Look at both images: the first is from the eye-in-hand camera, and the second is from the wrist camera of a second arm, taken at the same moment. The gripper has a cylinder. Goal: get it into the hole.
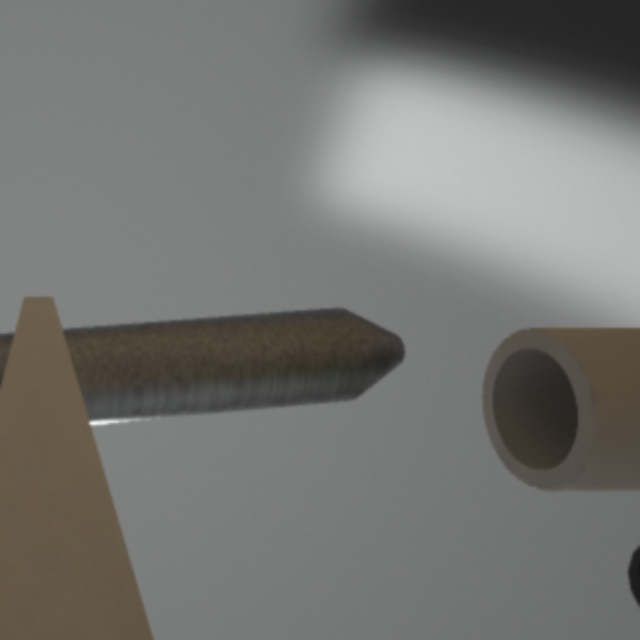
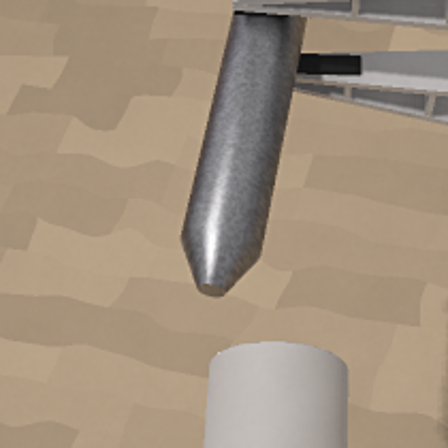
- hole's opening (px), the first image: (531, 408)
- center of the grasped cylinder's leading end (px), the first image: (394, 349)
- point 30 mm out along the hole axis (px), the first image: (348, 408)
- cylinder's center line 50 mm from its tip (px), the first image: (121, 372)
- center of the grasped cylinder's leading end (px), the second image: (211, 290)
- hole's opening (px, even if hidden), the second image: (279, 367)
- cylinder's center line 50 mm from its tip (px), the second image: (255, 86)
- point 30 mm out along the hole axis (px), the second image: (284, 229)
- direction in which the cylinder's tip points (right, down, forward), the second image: [-0.15, 0.92, -0.35]
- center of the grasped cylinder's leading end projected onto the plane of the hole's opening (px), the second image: (205, 369)
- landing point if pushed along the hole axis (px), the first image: (488, 349)

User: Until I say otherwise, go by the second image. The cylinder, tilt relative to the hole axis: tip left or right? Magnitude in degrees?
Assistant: left, 7°

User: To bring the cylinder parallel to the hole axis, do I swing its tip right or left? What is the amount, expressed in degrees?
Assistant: right, 7°

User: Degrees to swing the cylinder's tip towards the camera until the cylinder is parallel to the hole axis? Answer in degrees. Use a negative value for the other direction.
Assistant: 1

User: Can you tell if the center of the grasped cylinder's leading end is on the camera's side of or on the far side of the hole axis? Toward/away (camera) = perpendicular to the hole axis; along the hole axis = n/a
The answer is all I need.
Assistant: far side

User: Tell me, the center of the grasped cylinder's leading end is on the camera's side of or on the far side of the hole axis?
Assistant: far side

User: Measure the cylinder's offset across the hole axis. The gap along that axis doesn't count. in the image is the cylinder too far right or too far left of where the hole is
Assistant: too far left

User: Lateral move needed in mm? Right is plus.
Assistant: 13.9 mm
